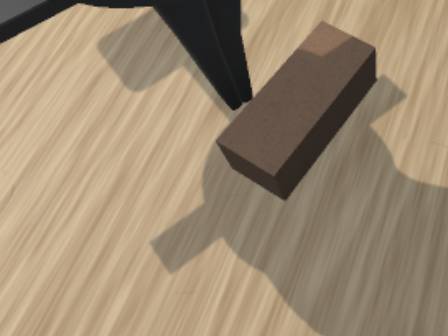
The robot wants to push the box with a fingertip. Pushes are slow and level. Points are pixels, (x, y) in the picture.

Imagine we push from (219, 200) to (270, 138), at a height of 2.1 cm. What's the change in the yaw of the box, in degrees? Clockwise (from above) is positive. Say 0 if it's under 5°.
0
